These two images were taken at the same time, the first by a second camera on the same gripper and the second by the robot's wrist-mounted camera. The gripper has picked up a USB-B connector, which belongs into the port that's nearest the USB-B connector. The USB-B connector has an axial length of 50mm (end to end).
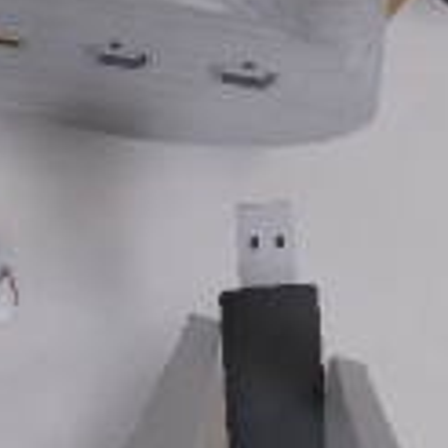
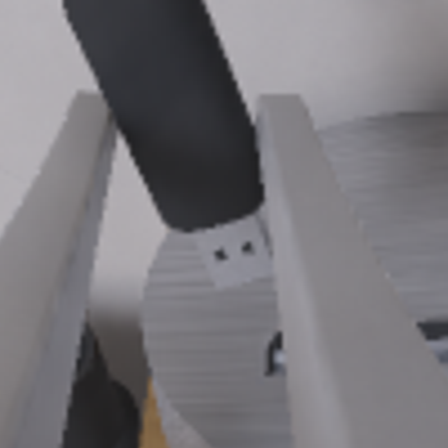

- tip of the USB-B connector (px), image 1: (262, 206)
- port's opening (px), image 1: (243, 78)
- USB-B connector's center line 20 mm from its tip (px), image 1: (271, 344)
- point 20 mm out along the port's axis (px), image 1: (225, 207)
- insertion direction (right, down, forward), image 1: [0.15, -0.97, 0.17]
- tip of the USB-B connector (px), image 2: (246, 263)
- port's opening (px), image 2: (297, 352)
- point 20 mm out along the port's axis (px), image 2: (287, 249)
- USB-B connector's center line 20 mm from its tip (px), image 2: (196, 147)
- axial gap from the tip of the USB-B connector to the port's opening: 19.3 mm
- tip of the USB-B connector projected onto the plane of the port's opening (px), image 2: (259, 362)
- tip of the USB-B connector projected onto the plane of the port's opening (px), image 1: (279, 80)
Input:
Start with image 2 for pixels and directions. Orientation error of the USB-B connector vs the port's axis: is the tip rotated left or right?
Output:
right
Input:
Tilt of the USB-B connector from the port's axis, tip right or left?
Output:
right
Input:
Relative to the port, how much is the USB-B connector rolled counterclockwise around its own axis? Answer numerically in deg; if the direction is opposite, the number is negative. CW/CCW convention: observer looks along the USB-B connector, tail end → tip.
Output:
4
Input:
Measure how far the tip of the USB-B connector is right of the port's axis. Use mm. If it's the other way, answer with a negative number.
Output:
-5.4
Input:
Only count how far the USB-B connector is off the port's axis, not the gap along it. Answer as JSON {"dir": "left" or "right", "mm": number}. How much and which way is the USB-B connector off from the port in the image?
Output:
{"dir": "left", "mm": 5.4}
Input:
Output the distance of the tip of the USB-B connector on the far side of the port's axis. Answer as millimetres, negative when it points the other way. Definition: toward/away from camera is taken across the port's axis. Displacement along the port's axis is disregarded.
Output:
-1.0
